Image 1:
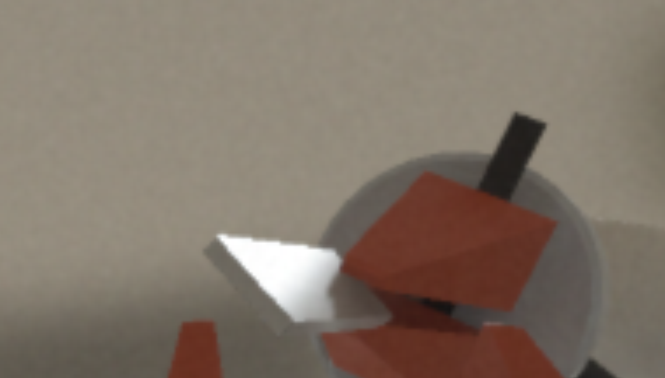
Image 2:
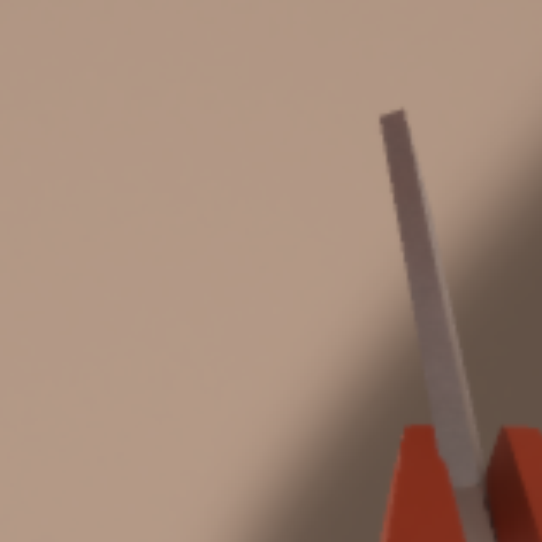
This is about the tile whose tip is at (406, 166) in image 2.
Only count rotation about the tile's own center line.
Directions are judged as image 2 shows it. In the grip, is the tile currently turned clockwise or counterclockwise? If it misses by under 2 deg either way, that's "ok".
counterclockwise
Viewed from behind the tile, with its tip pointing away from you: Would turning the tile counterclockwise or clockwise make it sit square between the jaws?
clockwise
